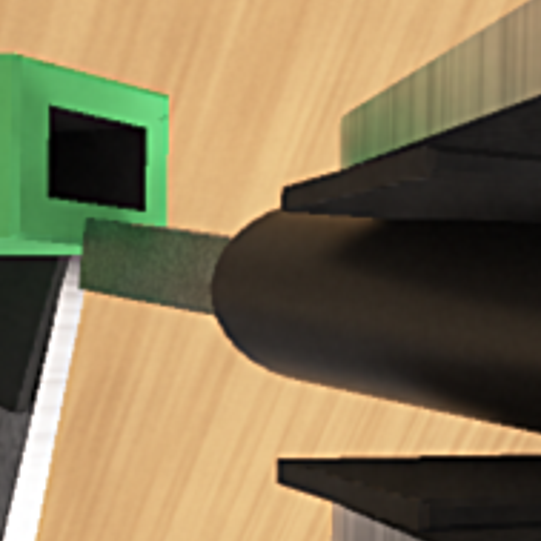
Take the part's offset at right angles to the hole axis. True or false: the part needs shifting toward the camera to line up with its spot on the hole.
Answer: True
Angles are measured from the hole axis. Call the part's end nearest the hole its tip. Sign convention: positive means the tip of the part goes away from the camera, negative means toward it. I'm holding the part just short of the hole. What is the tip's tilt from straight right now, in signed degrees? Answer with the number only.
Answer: 13
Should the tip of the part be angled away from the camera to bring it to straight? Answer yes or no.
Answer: no
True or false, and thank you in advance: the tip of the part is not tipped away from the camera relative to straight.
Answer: False
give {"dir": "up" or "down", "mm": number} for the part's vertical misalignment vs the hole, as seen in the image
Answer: {"dir": "down", "mm": 6}
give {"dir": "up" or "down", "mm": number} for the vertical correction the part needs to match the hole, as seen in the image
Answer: {"dir": "up", "mm": 6}
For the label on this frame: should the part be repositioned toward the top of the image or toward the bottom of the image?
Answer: Top
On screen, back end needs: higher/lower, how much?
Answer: Higher, 6°
